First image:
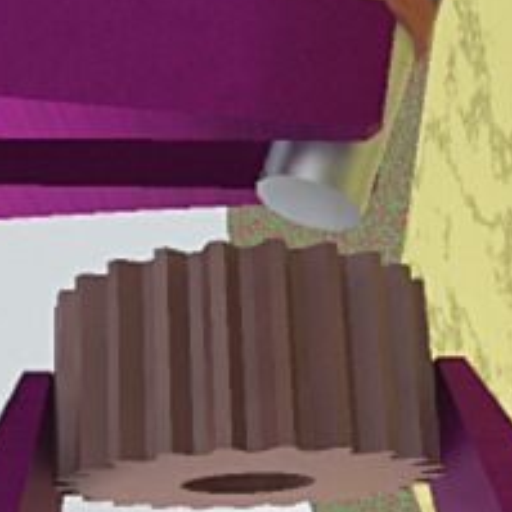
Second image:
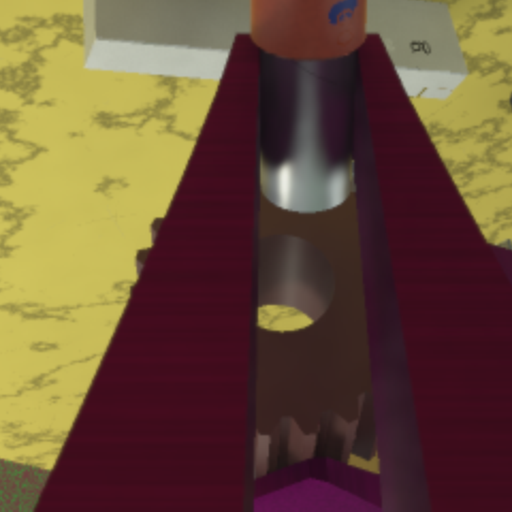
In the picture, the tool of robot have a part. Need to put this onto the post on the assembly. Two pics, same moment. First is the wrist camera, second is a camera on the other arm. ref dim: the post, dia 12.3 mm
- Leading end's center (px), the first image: [240, 306]
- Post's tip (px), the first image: [308, 204]
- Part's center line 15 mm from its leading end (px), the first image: [245, 436]
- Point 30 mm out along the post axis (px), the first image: [222, 453]
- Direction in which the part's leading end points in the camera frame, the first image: [-0.03, -0.96, 0.29]
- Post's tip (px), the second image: [306, 185]
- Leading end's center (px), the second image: [282, 280]
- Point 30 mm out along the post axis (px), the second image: [303, 355]
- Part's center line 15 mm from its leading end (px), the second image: [277, 333]
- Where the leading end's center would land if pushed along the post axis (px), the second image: [282, 202]
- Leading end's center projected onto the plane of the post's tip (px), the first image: [275, 206]

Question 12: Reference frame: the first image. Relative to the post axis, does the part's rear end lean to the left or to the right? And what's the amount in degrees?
21 degrees right

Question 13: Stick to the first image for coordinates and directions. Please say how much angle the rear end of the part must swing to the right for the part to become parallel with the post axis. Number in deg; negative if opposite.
-21

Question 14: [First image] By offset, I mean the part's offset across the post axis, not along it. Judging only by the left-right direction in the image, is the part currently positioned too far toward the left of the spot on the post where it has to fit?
Yes

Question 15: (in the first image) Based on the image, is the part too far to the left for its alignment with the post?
Yes

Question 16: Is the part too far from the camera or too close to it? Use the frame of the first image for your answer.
Too far from the camera, by 3.9 mm.

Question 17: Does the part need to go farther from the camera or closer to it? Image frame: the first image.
Closer to the camera, by 3.9 mm.

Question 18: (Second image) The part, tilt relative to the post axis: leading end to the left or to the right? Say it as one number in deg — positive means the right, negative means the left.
3

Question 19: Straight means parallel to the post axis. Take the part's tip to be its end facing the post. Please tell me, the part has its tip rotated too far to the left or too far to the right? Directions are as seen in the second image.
Too far to the right.
